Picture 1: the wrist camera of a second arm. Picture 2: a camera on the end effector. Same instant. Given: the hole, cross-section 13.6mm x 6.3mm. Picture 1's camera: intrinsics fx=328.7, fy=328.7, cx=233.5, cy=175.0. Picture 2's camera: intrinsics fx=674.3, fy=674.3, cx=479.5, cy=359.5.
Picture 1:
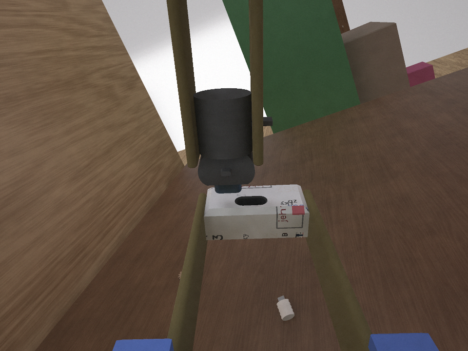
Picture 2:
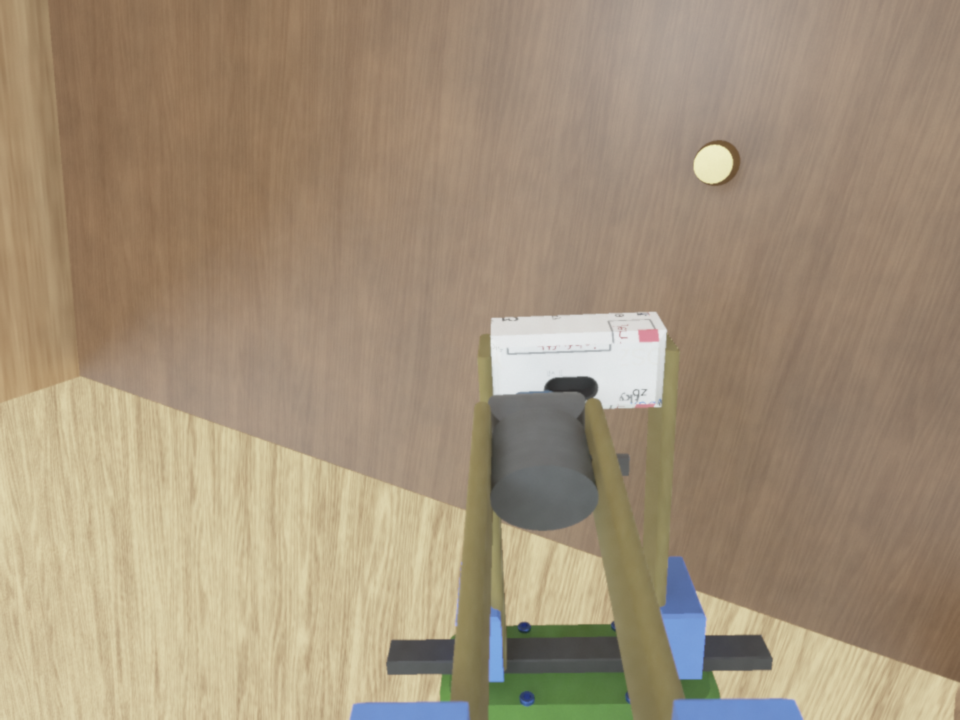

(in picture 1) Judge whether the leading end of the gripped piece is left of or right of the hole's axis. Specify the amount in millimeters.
Left, 10.2 mm
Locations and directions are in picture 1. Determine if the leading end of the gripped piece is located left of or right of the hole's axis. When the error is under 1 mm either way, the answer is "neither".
Left
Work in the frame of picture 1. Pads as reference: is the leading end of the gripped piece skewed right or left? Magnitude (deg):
0°
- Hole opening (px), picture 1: [251, 200]
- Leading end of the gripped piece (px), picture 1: [228, 190]
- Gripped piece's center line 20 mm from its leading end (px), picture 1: [225, 150]
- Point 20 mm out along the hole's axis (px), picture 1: [250, 161]
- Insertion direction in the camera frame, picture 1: [0.05, 0.87, 0.48]
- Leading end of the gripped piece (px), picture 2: [534, 398]
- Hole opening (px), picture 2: [571, 389]
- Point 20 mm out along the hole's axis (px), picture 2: [578, 425]
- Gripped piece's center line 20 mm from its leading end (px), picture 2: [538, 437]
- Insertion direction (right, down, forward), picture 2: [0.03, -0.41, 0.91]
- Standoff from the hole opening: 5.6 mm
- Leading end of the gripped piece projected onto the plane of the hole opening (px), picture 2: [533, 389]
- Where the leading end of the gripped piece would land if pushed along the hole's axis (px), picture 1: [228, 200]
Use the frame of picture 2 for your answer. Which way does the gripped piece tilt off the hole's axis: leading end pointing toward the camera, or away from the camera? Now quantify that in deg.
0°
